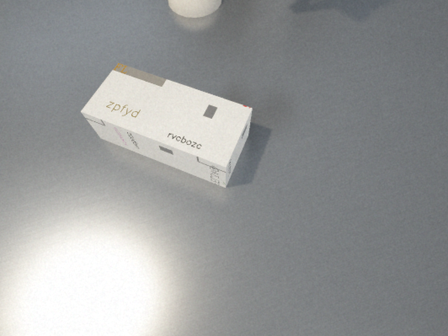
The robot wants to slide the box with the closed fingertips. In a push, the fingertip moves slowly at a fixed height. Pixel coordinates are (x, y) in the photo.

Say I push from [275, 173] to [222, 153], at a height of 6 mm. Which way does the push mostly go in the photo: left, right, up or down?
left

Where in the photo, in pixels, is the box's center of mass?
[171, 124]

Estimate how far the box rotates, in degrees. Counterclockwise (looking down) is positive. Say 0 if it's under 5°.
0
